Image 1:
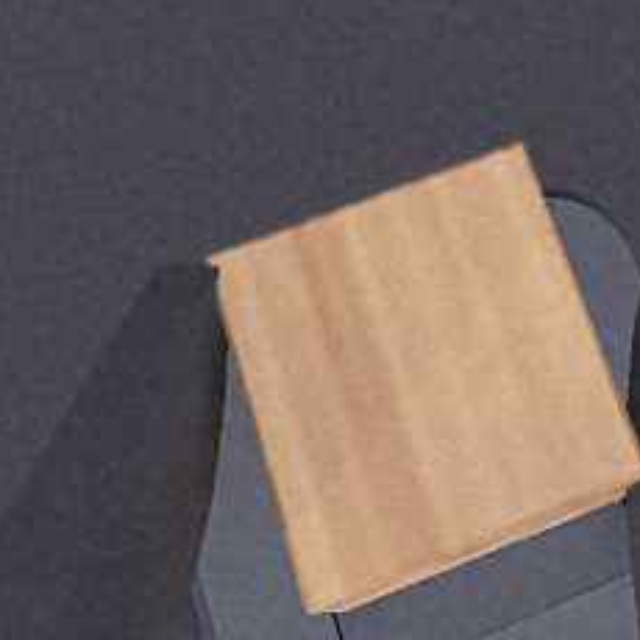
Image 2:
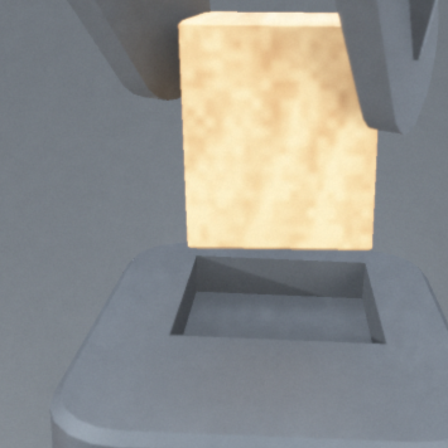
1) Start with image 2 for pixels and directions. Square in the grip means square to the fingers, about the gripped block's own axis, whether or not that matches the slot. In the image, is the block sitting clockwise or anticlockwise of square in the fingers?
anticlockwise
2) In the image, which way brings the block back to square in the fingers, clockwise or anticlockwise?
clockwise
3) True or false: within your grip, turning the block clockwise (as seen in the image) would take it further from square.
False
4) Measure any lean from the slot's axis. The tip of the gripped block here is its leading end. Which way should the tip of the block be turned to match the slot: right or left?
Left
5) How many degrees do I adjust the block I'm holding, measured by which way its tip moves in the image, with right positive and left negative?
-2°
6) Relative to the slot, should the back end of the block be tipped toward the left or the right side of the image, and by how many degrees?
Toward the right side, 2 degrees
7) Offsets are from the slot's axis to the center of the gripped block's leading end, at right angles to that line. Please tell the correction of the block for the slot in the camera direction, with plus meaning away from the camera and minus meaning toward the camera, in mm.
-3 mm
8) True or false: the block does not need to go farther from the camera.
True
